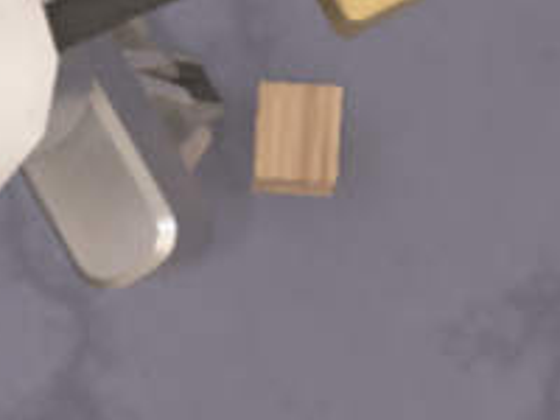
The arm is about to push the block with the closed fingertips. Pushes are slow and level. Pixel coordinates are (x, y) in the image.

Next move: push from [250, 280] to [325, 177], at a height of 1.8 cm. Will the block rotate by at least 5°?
Yes.
